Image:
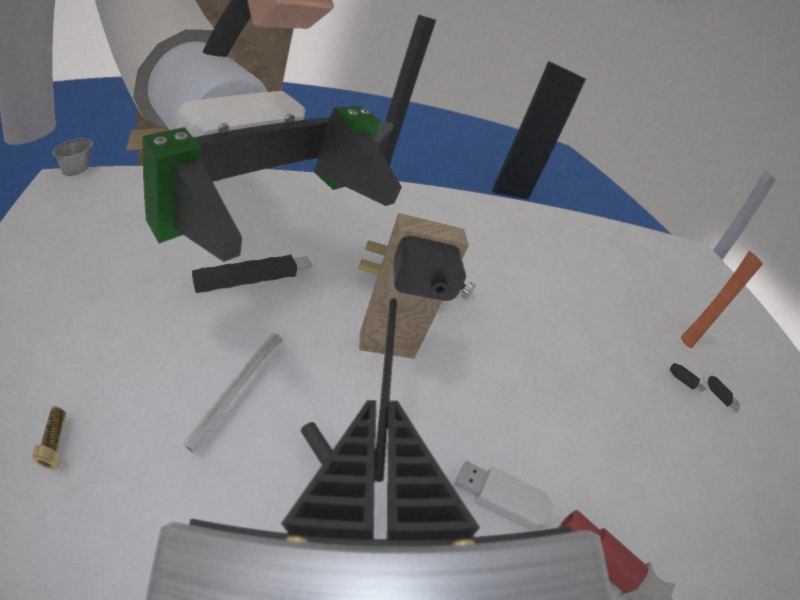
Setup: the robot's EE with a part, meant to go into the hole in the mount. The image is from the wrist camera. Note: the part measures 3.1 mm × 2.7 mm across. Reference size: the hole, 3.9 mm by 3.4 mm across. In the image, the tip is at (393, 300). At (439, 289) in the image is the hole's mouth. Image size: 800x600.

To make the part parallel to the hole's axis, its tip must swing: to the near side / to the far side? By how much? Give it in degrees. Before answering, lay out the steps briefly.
Tip at (393, 300)
50 mm back along its center line: (384, 405)
If it were straight, that would be at (397, 409)
The difference has a component of 4.2 px to the near side
At about 1.72 px/mm, that's 4.2 / 1.72 = 2.4 mm
Its rear end leans asin(2.4 / 50) = 3° that way, so its tip points to the far side
Final answer: near side, 3°

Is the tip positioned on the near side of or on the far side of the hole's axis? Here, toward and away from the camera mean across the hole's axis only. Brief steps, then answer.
Tip at (393, 300), hole at (439, 289)
Gap along the axis ≈ 0.3 mm
Pushed straight in, it lands at (393, 300)
Its miss has a component of 5.9 px to the far side
Scale that way ≈ 1.89 px/mm
Offset = 5.9 / 1.89 = 3.1 mm
Final answer: far side

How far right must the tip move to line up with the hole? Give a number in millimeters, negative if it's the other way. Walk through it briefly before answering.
Tip at (393, 300), hole at (439, 289)
Gap along the axis ≈ 0.3 mm
Pushed straight in, it lands at (393, 300)
Its miss has a component of 47.4 px left
Scale that way ≈ 2.54 px/mm
Offset = 47.4 / 2.54 = 18.7 mm
Final answer: 18.7

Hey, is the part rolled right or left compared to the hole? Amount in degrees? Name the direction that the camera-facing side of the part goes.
Can't tell exactly from this view: probably between 0° and 39° right. I'd look again from closer, or from another side.
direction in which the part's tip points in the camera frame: [0.04, -0.64, 0.76]
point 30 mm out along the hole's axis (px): (449, 348)
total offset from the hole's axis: 18.9 mm
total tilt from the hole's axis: 5°
